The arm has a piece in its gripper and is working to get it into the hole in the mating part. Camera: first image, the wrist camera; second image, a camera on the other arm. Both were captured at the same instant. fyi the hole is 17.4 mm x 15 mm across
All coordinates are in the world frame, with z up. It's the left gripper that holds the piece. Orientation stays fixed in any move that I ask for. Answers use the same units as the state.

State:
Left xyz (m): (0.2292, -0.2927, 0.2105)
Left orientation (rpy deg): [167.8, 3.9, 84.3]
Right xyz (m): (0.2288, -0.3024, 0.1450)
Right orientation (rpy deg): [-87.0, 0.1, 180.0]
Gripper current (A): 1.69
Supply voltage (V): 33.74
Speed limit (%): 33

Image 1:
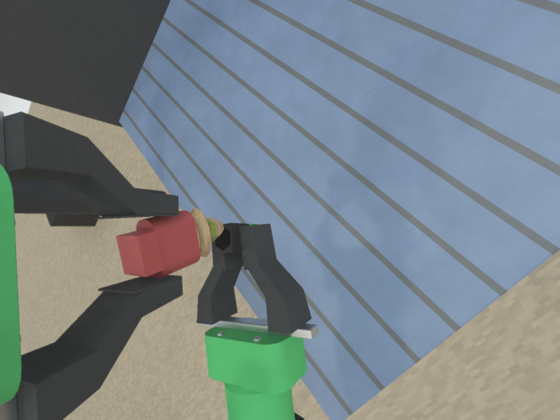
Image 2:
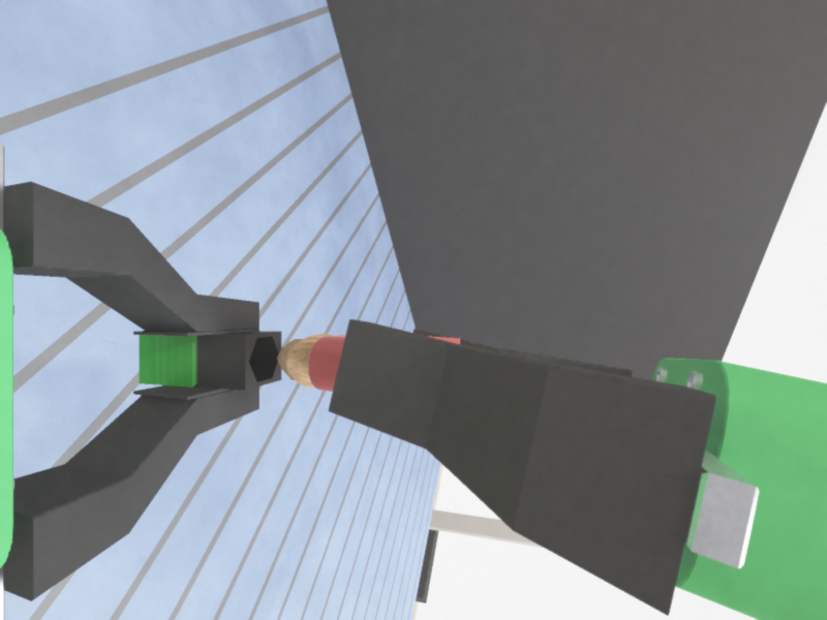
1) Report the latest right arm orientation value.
[-87.0, 0.1, 180.0]
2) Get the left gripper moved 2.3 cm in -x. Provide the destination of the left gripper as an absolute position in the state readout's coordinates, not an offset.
(0.2062, -0.2927, 0.2105)
